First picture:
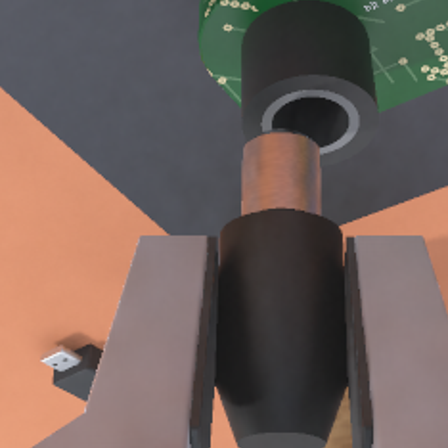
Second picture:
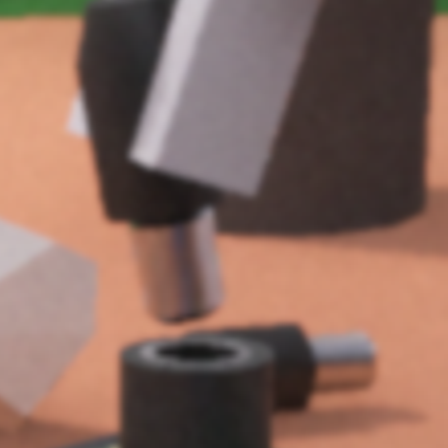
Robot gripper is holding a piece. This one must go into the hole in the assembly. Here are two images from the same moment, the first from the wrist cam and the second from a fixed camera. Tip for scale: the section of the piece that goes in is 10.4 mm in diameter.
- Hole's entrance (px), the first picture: [310, 123]
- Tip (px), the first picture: [281, 142]
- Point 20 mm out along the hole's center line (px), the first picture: [318, 242]
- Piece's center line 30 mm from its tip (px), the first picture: [281, 360]
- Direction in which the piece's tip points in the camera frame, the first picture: [0.00, -0.83, 0.55]
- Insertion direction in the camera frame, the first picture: [-0.03, -0.71, 0.70]
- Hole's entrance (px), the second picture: [196, 352]
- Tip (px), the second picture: [187, 316]
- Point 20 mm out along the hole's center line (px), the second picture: [198, 190]
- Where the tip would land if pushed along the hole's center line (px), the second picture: [187, 345]
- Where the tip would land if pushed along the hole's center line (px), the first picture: [280, 122]
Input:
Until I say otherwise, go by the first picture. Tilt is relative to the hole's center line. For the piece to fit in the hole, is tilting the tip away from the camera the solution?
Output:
Yes
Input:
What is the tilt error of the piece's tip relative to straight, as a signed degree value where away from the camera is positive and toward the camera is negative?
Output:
-11°
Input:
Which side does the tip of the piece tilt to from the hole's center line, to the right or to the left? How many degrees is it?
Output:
Right, 2°
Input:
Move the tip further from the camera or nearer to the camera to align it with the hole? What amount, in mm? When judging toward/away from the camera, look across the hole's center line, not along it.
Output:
0 mm
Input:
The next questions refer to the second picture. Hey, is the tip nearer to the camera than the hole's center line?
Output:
No
